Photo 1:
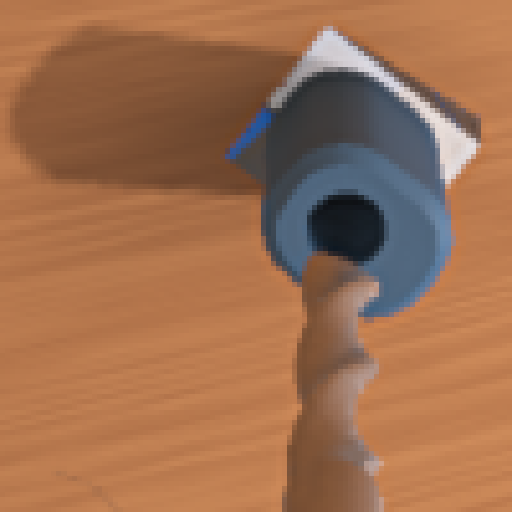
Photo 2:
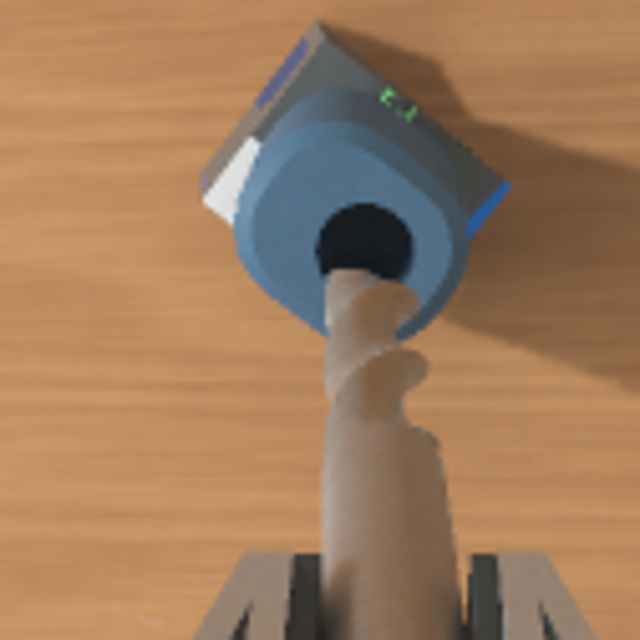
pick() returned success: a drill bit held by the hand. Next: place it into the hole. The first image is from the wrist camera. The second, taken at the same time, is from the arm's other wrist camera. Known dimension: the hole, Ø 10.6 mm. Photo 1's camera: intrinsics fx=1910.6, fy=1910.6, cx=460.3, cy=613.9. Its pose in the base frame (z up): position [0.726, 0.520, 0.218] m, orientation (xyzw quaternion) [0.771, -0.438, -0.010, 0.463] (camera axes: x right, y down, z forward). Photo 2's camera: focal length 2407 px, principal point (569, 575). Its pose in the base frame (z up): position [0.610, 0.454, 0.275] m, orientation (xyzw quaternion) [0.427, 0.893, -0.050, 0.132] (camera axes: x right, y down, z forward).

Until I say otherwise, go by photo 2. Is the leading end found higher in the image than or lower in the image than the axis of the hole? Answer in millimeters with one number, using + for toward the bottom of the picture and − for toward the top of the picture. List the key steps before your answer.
Leading end at (371, 296), hole at (365, 252)
Gap along the axis ≈ 17.4 mm
Pushed straight in, it lands at (373, 264)
Its miss has a component of 12.0 px toward the bottom of the picture
Scale that way ≈ 9.33 px/mm
Offset = 12.0 / 9.33 = 1.3 mm
Answer: 1.3
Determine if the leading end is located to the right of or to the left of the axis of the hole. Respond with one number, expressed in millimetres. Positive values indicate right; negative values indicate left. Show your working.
Leading end at (371, 296), hole at (365, 252)
Gap along the axis ≈ 17.4 mm
Pushed straight in, it lands at (373, 264)
Its miss has a component of 7.7 px right
Scale that way ≈ 9.43 px/mm
Offset = 7.7 / 9.43 = 0.8 mm
Answer: 0.8
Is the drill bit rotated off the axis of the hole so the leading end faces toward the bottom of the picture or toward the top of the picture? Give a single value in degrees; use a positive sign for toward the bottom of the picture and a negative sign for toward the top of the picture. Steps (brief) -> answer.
Leading end at (371, 296)
50 mm back along its center line: (381, 446)
If it were straight, that would be at (363, 417)
The difference has a component of 29.7 px toward the bottom of the picture
At about 12.13 px/mm, that's 29.7 / 12.13 = 2.4 mm
Its rear end leans asin(2.4 / 50) = 3° that way, so its leading end points toward the top of the picture
Answer: -3
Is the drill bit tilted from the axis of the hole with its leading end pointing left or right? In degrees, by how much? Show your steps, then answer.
Leading end at (371, 296)
50 mm back along its center line: (381, 446)
If it were straight, that would be at (363, 417)
The difference has a component of 17.6 px right
At about 12.53 px/mm, that's 17.6 / 12.53 = 1.4 mm
Its rear end leans asin(1.4 / 50) = 2° that way, so its leading end points left
Answer: Left, 2 deg
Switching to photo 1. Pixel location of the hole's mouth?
(346, 230)
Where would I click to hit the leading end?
(341, 276)
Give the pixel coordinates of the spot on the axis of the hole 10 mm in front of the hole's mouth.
(347, 261)
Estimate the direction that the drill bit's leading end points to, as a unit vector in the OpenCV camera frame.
[-0.04, -0.52, 0.85]
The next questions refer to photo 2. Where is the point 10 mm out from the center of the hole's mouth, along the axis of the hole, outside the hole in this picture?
(364, 269)
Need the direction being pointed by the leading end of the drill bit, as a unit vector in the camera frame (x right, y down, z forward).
[-0.09, -0.35, 0.93]
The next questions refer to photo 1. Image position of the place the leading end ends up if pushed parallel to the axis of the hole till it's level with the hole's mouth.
(339, 220)
